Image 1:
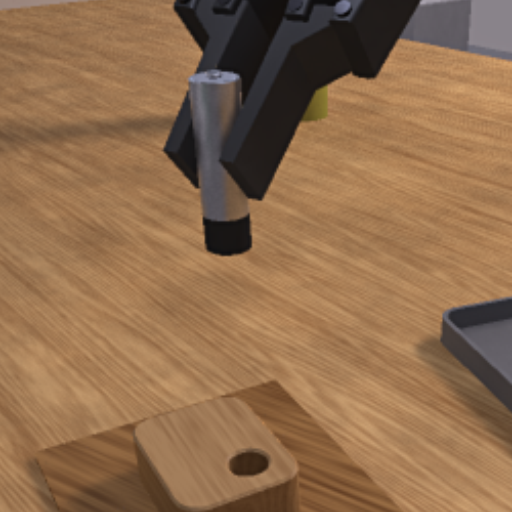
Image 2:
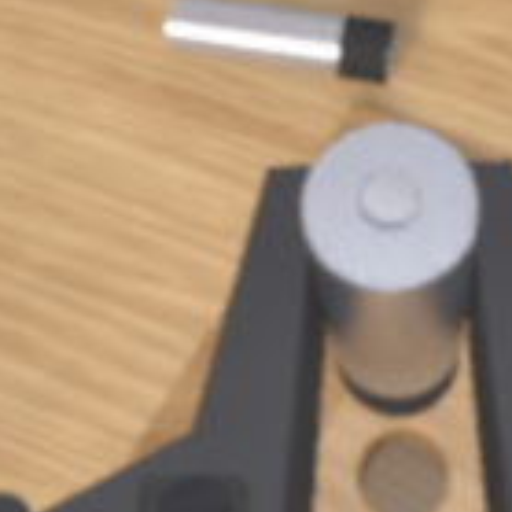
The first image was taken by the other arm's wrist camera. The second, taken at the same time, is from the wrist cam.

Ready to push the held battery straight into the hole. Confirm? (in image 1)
Yes. It's lined up and straight, so guide it straight in.
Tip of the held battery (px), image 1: [229, 247]
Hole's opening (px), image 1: [248, 461]
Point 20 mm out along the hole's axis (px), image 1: [244, 417]
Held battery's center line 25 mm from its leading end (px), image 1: [221, 167]
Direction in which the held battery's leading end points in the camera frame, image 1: [0.00, 0.83, 0.57]
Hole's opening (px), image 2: [404, 471]
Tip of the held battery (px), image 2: [398, 353]
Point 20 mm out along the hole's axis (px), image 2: [402, 451]
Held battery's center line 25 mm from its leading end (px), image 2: [394, 291]
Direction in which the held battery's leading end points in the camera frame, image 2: [0.03, 0.52, 0.86]
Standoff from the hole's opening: 84 mm
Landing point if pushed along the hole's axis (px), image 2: [404, 471]
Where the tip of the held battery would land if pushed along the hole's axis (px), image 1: [248, 461]
